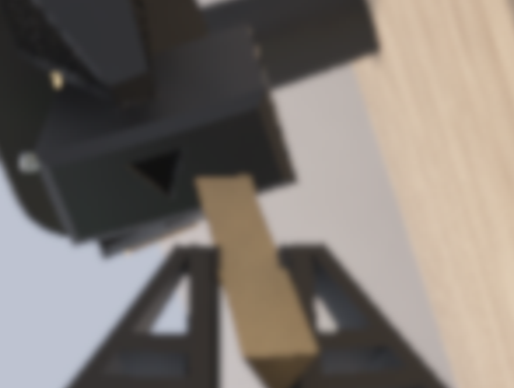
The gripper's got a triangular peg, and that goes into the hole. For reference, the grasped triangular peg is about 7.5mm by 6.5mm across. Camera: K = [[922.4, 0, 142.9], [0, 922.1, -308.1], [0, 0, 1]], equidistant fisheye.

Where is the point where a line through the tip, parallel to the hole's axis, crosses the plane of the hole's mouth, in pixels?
x=217, y=143
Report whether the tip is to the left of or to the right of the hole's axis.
Right
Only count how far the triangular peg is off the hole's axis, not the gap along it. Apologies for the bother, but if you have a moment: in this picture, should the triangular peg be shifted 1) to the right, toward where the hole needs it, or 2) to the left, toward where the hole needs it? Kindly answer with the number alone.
2
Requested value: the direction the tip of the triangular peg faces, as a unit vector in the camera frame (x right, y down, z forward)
[-0.04, 0.10, 0.99]
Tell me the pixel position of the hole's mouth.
x=160, y=171
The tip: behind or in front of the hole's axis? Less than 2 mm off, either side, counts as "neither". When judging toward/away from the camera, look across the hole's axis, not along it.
In front
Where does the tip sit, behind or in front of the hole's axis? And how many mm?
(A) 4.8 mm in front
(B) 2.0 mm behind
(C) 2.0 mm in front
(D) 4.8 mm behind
A
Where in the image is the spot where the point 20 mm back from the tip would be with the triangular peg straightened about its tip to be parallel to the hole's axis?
x=229, y=261
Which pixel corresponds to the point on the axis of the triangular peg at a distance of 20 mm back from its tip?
x=242, y=256
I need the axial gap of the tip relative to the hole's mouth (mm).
17.7
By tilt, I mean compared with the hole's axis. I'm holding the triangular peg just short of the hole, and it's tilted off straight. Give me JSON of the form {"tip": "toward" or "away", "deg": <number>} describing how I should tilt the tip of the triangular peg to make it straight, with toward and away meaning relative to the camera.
{"tip": "toward", "deg": 2}
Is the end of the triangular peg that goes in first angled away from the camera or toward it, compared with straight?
away
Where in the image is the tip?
x=222, y=191
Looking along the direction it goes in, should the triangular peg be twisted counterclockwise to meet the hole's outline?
Yes.
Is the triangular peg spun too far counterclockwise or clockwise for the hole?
Clockwise
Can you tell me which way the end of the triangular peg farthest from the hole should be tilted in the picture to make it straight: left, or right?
Left
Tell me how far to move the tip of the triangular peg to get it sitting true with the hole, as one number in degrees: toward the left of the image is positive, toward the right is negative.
-5°
